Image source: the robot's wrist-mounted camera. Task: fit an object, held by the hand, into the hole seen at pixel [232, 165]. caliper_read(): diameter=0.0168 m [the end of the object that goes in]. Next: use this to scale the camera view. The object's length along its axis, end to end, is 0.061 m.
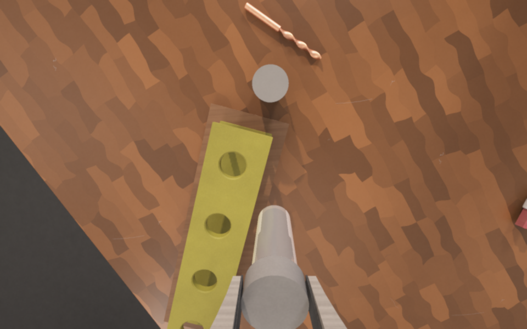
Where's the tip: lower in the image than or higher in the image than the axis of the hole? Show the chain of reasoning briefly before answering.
Tip at [274, 219], hole at [232, 165]
Gap along the axis ≈ 39.2 mm
Pushed straight in, it lands at [272, 196]
Its miss has a component of 30.7 px toward the bottom of the picture
Scale that way ≈ 1.45 px/mm
Offset = 30.7 / 1.45 = 21.2 mm
Final answer: lower
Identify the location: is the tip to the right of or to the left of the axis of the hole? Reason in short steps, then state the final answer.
Tip at [274, 219], hole at [232, 165]
Gap along the axis ≈ 39.2 mm
Pushed straight in, it lands at [272, 196]
Its miss has a component of 39.8 px to the right
Scale that way ≈ 1.49 px/mm
Offset = 39.8 / 1.49 = 26.7 mm
Final answer: right
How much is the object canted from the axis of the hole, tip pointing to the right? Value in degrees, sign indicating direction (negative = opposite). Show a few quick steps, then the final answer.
Tip at [274, 219]
50 mm back along its center line: [274, 281]
If it were straight, that would be at [277, 278]
The difference has a component of 3.2 px to the left
At about 2.96 px/mm, that's 3.2 / 2.96 = 1.1 mm
Its rear end leans asin(1.1 / 50) = 1° that way, so its tip points to the right
Final answer: 1
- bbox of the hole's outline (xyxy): [219, 152, 246, 178]
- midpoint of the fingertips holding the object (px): [274, 284]
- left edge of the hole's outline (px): [219, 165]
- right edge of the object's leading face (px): [288, 219]
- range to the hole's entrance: 17.2 cm
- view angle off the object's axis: 24 deg
